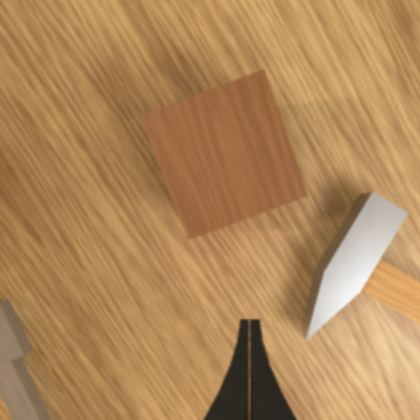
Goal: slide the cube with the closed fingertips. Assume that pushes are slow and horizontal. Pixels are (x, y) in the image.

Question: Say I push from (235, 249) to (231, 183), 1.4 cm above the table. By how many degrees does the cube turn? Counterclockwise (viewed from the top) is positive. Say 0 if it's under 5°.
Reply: 0
